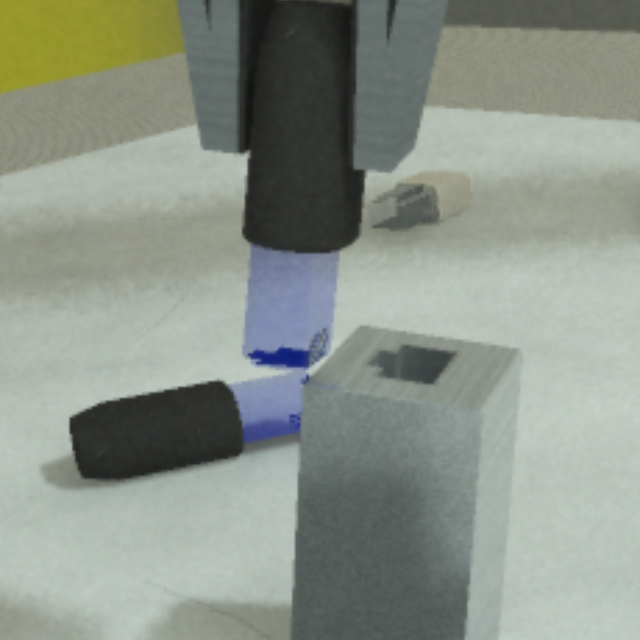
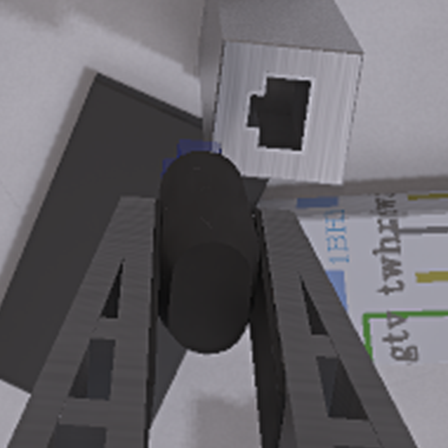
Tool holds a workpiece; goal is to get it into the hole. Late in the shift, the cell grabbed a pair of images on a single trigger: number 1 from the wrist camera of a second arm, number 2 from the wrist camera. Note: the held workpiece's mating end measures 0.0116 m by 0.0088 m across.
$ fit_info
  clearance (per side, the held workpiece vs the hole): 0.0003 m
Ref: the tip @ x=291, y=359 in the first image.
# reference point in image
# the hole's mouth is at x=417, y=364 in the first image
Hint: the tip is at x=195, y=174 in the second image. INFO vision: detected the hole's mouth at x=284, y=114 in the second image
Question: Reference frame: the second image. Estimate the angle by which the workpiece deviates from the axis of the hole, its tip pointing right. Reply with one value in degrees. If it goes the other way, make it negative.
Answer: -2
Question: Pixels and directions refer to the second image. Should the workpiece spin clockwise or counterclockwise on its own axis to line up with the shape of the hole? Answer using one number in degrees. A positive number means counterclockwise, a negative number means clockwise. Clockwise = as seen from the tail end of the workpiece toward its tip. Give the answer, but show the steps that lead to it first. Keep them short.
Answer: Across its tip, its midline runs from x=168, y=172 to x=222, y=176
Matched to the hole, that would run from x=168, y=172 to x=222, y=177
So it's rolled about 1° counterclockwise
Answer: -1
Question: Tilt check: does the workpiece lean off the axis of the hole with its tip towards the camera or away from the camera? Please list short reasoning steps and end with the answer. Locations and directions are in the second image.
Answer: If it were straight, the workpiece would be seen about 26° from end-on
It's seen about 19° from end-on
Its tail end leans 26 - 19 = 7° towards the camera, so its tip points away from the camera
Answer: Away
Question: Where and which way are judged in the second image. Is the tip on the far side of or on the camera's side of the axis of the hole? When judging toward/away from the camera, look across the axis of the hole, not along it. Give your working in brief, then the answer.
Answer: The second image: tip at x=195, y=174, hole at x=284, y=114
The first image: tip at x=291, y=359, hole at x=417, y=364
Let g be the gap along the axis, d the offset away from the second image's camera, and s the offset to the right in the second image
s ≈ -15.7 mm
In the second image it looks 5.7 mm out along the axis: 0.4 g + 0.91 d + 0.11 s = 5.7
In the first image it looks -0.4 mm out along the axis: 0.94 g - 0.35 d + 0.01 s = -0.4
Solving: g = 2.4 mm, d = 7.1 mm
Answer: Far side
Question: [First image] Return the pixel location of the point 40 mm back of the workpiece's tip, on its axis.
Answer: x=319, y=34
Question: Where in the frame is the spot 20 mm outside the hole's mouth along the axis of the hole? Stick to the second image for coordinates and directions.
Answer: x=299, y=168
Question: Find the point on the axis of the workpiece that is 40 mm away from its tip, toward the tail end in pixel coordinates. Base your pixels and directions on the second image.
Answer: x=208, y=285
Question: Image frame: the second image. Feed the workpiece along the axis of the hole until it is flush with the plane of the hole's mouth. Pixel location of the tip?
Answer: x=195, y=168
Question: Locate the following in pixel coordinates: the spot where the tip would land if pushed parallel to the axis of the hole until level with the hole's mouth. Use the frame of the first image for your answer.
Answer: x=290, y=377
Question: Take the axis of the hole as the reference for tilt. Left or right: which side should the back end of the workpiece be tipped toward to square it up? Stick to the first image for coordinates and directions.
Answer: Left
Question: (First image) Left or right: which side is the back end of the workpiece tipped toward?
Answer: Right
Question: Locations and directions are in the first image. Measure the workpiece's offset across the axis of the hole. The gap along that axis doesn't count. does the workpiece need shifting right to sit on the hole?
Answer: yes
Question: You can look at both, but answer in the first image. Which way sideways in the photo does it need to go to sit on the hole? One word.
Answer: right
